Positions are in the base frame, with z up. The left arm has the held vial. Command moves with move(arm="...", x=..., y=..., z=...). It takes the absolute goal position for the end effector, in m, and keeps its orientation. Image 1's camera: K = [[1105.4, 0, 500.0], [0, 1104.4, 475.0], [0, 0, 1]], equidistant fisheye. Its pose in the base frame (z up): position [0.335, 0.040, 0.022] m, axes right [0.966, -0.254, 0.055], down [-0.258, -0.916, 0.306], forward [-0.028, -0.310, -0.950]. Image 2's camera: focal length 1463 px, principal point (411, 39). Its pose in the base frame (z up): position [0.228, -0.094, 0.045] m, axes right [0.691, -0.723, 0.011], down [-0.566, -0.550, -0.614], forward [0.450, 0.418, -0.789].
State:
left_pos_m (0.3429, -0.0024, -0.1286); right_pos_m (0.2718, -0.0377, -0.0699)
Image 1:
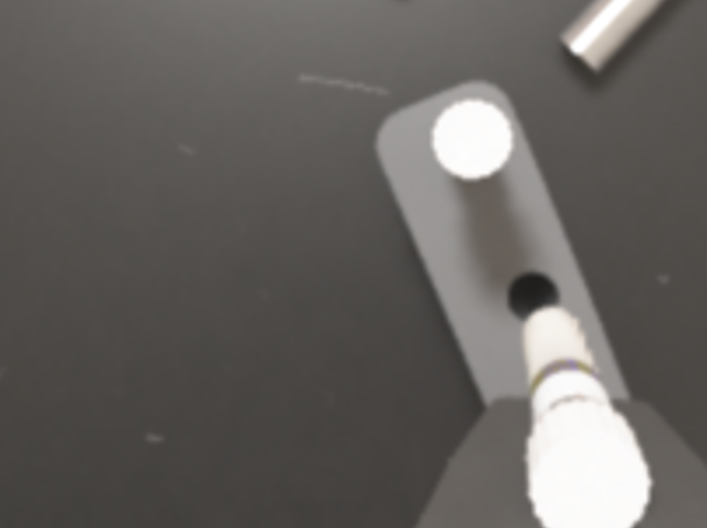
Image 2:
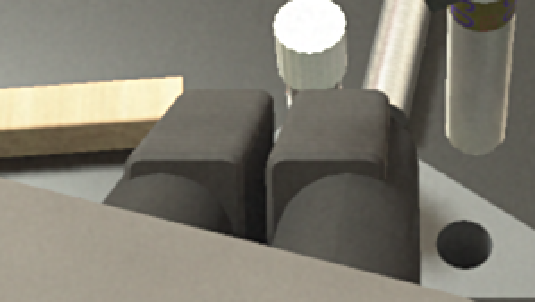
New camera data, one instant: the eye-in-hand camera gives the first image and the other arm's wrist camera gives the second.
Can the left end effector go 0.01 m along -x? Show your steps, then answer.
Now at (0.3429, -0.0024, -0.1286)
Move by (-0.0100, 0.0000, 0.0000)
x: 0.3429 - 0.0100 = 0.3329
y: -0.0024 + 0.0000 = -0.0024
z: -0.1286 + 0.0000 = -0.1286
=> move(arm="left", x=0.3329, y=-0.0024, z=-0.1286)
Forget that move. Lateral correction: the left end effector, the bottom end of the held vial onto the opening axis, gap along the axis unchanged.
move(arm="left", x=0.3432, y=-0.0017, z=-0.1286)
